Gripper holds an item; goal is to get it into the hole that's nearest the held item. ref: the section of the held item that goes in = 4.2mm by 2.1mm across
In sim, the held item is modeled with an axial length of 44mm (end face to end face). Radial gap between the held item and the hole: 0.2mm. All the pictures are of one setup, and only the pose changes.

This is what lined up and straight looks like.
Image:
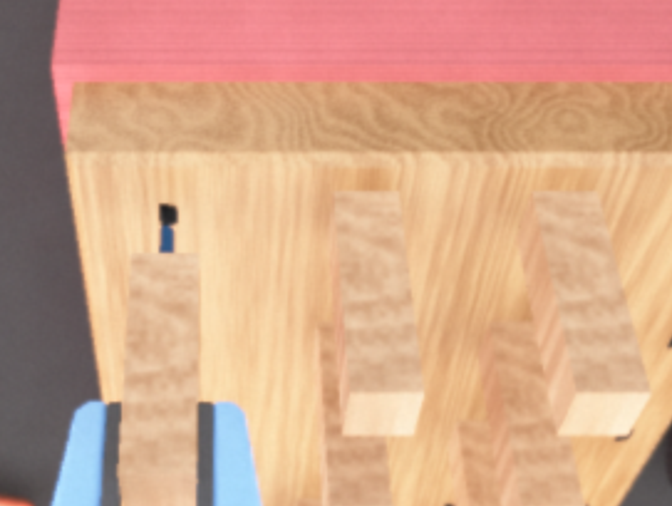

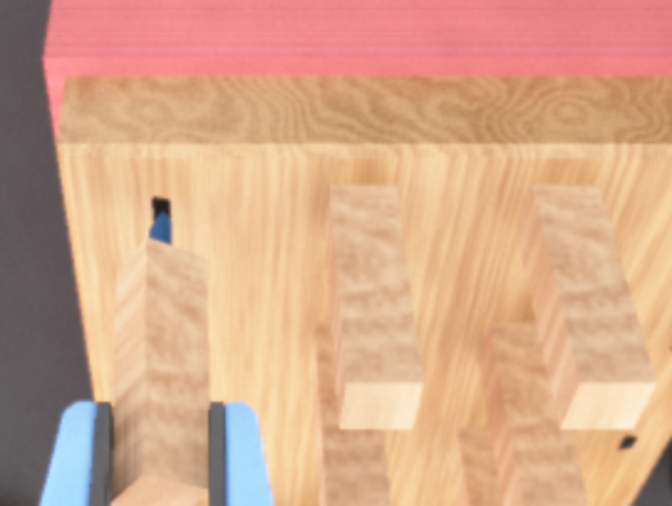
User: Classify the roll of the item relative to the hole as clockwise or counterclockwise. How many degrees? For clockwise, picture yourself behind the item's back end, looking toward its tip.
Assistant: 30.0 degrees clockwise
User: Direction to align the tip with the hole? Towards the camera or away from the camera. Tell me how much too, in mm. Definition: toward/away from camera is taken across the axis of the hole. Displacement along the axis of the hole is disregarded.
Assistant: 0 mm

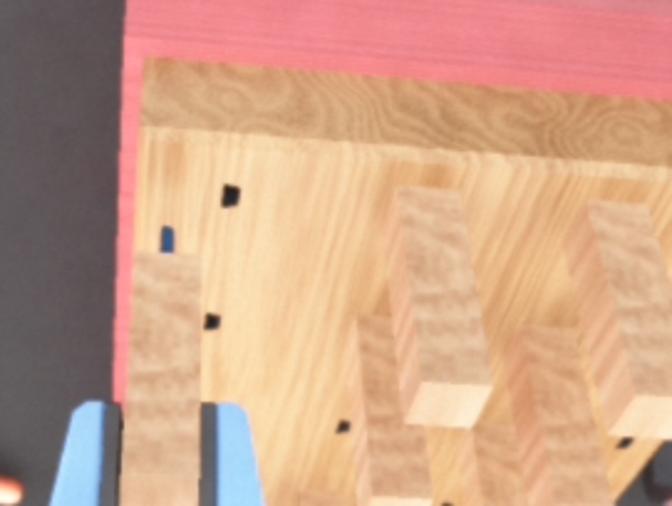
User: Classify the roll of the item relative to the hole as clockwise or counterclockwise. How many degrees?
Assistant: 0.1 degrees counterclockwise
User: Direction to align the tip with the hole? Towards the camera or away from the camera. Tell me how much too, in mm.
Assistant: 1 mm towards
